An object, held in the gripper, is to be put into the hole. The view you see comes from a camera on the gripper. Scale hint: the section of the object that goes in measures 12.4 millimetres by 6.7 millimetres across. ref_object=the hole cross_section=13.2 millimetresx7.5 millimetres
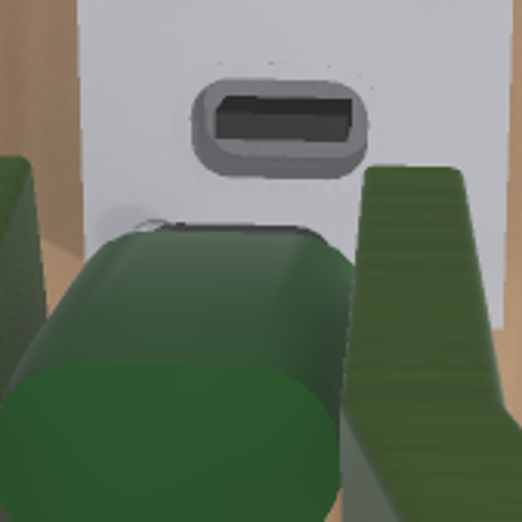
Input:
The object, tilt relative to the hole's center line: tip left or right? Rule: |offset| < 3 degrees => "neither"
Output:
neither
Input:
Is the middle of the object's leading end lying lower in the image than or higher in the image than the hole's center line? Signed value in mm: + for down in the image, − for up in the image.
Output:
4.4
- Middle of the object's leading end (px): [236, 275]
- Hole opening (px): [279, 129]
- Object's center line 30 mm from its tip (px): [175, 437]
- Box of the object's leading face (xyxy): [136, 222, 336, 327]
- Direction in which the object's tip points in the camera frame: [-0.04, -0.28, 0.96]
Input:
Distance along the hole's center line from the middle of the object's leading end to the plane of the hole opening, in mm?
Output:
Hard to tell when looking along the axis: probably 22 to 38 mm. A side view would help.
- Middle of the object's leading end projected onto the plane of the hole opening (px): [273, 187]
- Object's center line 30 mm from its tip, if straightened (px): [171, 433]
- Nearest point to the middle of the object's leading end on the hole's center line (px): [244, 205]
